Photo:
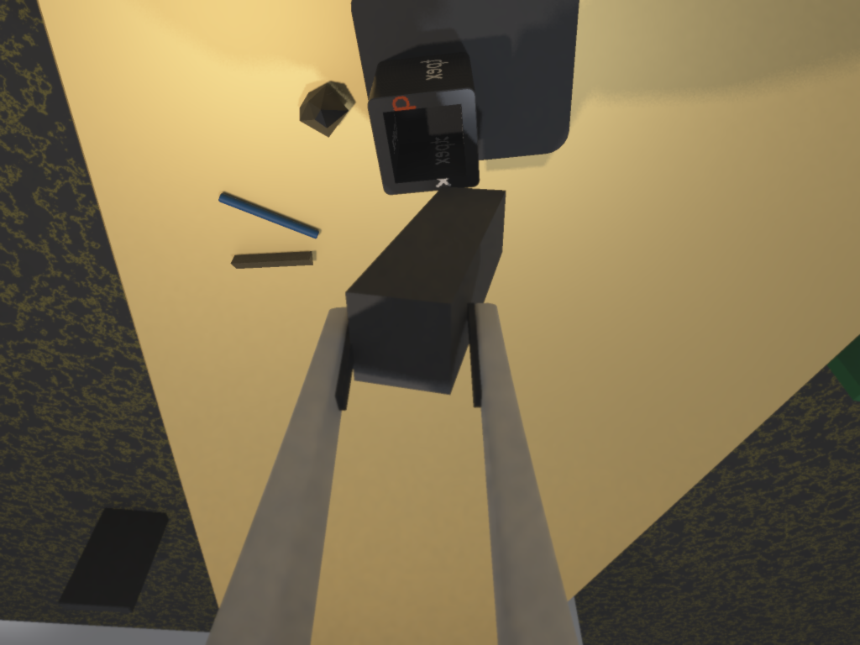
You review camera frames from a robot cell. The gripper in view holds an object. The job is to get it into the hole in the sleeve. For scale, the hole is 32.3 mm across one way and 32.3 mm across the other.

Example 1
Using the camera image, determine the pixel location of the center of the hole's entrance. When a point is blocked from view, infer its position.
[426, 145]

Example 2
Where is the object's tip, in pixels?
[472, 219]

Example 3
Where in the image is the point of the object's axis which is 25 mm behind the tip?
[461, 238]

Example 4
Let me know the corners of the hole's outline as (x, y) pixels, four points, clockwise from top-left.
[382, 112], [461, 103], [466, 176], [395, 183]

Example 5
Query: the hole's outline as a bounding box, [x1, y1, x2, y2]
[382, 103, 466, 183]

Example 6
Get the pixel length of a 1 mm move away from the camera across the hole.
2.2

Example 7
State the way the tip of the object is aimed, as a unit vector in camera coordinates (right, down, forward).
[0.25, -0.47, 0.85]

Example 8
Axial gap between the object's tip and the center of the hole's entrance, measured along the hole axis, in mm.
13 mm

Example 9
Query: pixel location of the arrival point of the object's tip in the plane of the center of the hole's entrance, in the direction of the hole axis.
[471, 204]

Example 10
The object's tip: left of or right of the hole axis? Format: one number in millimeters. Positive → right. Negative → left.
19

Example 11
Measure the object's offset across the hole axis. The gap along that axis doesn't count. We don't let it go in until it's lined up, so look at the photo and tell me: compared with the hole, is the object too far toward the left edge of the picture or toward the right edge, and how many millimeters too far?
Toward the right edge, 19 mm

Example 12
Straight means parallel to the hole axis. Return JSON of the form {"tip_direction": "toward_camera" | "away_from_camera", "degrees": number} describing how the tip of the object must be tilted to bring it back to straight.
{"tip_direction": "toward_camera", "degrees": 15.1}

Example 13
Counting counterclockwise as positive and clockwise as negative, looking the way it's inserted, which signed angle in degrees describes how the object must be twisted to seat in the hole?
3.7°

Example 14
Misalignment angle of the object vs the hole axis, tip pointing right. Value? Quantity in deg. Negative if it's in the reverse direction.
13.3

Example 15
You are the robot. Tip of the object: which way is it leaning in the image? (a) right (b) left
a

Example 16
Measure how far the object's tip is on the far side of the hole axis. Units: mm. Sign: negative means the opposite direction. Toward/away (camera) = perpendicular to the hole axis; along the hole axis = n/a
30

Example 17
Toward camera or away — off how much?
30 mm away from the camera.
